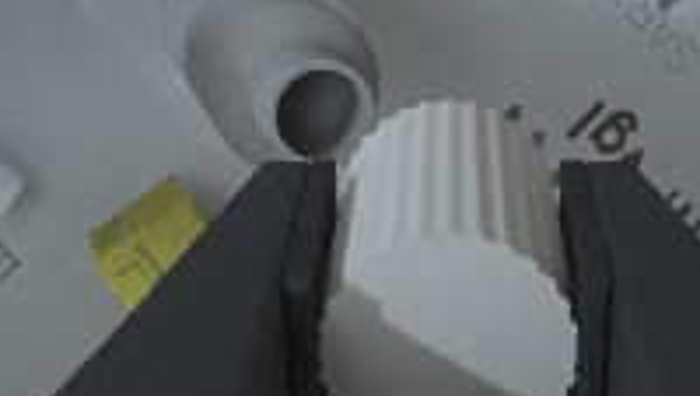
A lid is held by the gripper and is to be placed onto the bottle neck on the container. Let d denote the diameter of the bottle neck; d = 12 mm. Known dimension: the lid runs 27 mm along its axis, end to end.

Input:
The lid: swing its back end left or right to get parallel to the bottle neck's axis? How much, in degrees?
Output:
right, 15°
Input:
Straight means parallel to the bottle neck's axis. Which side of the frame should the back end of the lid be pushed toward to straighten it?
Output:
Right
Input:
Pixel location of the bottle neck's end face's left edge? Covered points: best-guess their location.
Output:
(265, 118)
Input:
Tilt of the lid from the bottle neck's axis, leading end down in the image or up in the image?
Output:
up
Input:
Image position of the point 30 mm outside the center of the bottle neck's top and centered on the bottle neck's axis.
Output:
(385, 179)
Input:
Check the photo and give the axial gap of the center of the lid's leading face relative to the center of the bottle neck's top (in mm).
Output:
39.0 mm
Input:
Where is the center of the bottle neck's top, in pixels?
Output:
(321, 115)
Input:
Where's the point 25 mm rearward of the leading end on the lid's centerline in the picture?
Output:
(448, 339)
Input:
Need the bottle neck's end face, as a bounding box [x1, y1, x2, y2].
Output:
[265, 59, 376, 170]
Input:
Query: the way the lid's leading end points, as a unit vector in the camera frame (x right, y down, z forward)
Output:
[0.00, -0.34, 0.94]
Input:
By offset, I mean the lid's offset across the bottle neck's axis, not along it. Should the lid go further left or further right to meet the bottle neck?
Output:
left
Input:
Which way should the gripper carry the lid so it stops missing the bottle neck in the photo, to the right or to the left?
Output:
It should carry it to the left.
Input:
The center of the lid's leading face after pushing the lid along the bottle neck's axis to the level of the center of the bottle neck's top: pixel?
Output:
(350, 113)
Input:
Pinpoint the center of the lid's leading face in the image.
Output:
(448, 200)
